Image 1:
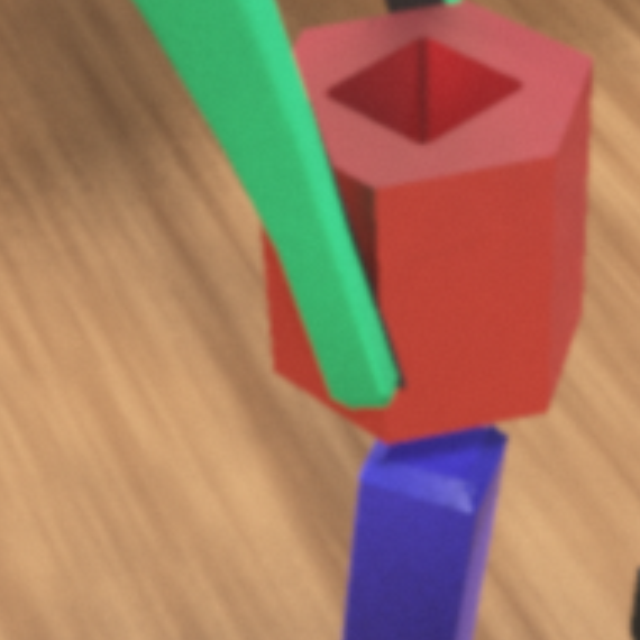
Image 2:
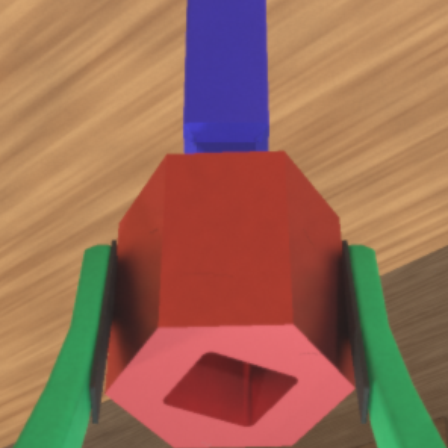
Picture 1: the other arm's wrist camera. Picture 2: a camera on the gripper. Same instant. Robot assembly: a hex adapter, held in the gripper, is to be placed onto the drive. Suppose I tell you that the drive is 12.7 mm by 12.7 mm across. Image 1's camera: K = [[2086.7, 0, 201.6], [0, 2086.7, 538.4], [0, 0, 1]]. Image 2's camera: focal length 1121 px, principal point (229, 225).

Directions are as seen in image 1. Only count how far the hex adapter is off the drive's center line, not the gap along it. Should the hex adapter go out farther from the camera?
No
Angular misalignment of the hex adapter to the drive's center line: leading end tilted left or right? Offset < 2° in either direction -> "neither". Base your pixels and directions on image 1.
right
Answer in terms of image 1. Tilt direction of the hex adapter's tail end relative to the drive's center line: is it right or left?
left
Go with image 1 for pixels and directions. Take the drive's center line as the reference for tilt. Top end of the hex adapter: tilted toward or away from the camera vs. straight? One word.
away
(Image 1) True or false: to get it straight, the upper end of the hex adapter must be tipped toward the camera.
True
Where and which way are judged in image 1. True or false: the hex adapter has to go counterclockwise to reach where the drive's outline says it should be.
True.
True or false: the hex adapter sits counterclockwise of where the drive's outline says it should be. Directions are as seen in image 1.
False.
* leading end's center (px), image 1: (428, 344)
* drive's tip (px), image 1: (436, 442)
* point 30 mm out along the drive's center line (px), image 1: (471, 206)
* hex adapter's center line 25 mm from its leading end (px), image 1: (424, 126)
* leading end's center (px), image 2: (228, 218)
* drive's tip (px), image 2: (226, 160)
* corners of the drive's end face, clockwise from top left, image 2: (190, 138), (262, 138), (260, 181), (192, 181)
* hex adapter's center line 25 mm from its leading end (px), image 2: (229, 365)
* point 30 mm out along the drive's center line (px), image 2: (225, 337)
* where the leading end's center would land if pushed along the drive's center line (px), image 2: (228, 151)
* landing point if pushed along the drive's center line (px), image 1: (416, 434)
